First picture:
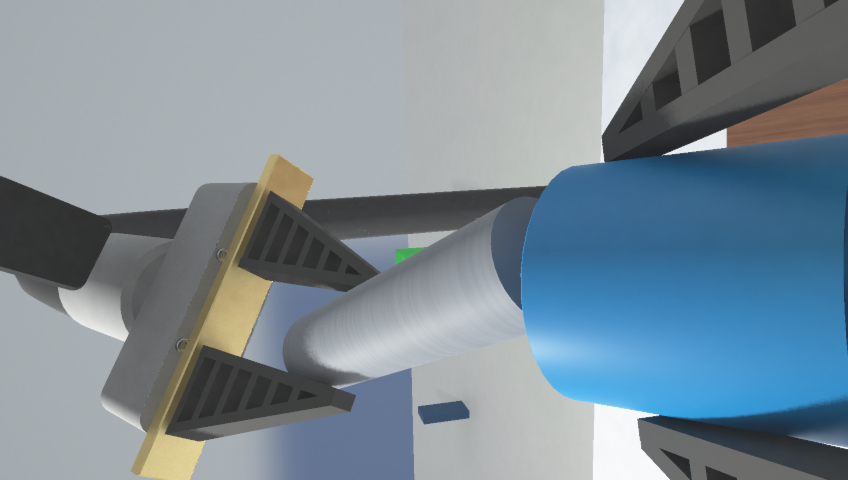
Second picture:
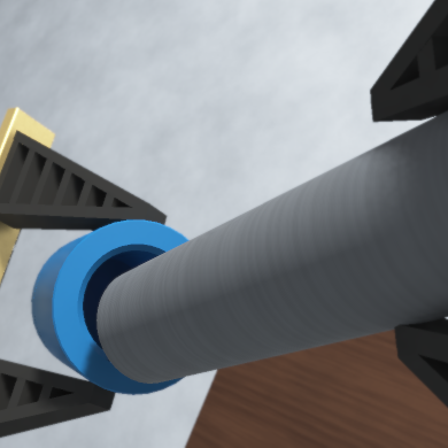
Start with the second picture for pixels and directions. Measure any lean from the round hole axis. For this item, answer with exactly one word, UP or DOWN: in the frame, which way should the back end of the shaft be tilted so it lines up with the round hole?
DOWN
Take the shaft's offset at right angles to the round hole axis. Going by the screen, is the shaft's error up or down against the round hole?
The error is down on the screen.
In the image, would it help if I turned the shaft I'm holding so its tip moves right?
Yes
